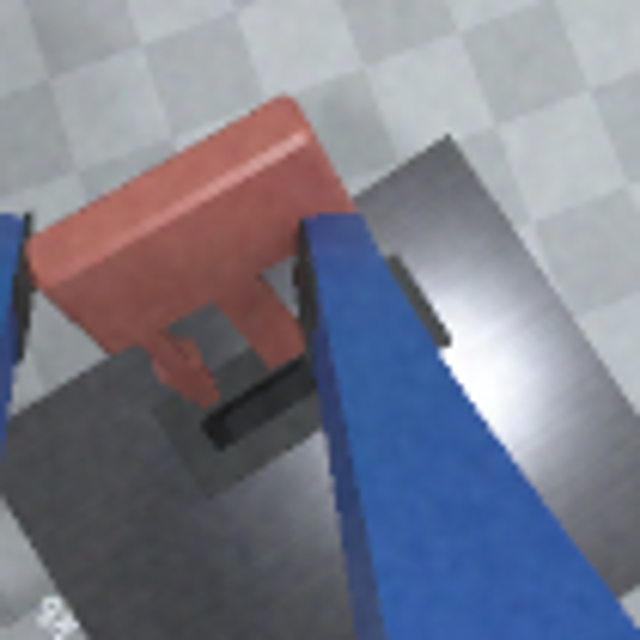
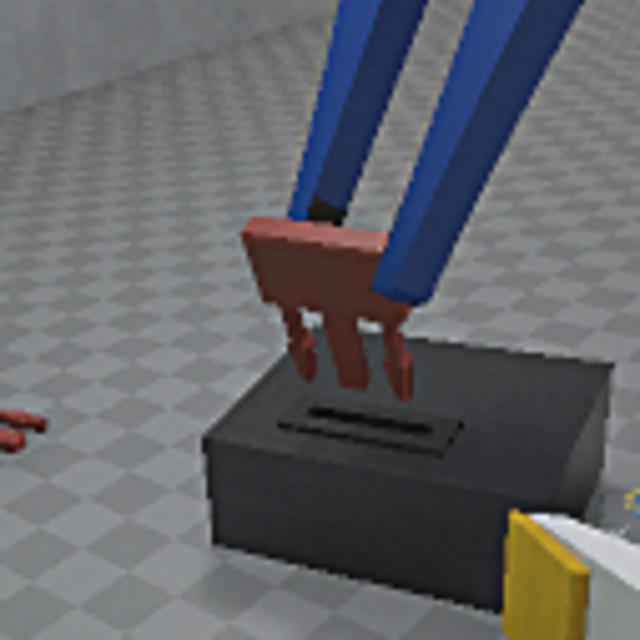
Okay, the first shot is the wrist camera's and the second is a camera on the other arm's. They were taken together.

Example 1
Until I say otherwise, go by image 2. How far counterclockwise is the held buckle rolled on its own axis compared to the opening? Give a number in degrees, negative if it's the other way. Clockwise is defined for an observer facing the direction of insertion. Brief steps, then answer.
Across its tip, its midline runs from [304, 373] to [411, 395]
Matched to the opening, that would run from [303, 376] to [412, 392]
So it's rolled about 4° clockwise
Final answer: -4
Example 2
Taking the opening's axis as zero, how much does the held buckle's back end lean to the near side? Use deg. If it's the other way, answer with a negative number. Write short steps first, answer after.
If it were straight, the held buckle would be seen about 63° from end-on
It's seen about 43° from end-on
Its back end leans 63 - 43 = 20° to the near side, so its tip points to the far side
Final answer: 20
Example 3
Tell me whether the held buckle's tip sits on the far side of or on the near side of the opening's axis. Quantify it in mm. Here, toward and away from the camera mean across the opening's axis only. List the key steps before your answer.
Tip at [356, 384], opening at [368, 420]
Gap along the axis ≈ 12.3 mm
Pushed straight in, it lands at [357, 427]
Its miss has a component of 6.8 px to the near side
Scale that way ≈ 1.95 px/mm
Offset = 6.8 / 1.95 = 3.5 mm
Final answer: near side, 3.5 mm
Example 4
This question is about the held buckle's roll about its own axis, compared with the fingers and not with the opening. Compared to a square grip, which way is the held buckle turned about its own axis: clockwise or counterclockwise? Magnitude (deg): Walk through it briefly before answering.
Across its tip, its midline runs from [304, 373] to [411, 395]
Square in the fingers, that would run from [317, 358] to [398, 411]
So it's rolled about 22° counterclockwise
Final answer: counterclockwise, 22°
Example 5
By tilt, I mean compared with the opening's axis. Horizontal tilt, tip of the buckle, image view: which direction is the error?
Right
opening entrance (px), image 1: [302, 377]
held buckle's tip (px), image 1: [285, 346]
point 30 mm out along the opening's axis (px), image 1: [283, 375]
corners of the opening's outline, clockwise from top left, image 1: [197, 421], [385, 300], [407, 332], [218, 453]
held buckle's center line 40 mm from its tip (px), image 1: [188, 224]
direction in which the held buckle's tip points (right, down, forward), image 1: [0.35, 0.53, 0.77]
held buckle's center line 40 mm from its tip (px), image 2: [324, 264]
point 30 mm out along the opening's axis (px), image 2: [366, 311]
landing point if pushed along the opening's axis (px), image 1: [293, 349]
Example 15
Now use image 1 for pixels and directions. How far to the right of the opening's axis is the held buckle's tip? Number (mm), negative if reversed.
-1.3
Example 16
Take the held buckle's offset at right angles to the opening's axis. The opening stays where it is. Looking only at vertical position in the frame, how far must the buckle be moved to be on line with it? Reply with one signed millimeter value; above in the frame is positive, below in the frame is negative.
-4.2 mm
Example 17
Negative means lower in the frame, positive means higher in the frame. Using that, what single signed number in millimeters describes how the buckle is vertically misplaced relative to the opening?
+4.2 mm
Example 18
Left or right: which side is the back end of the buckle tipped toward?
Left
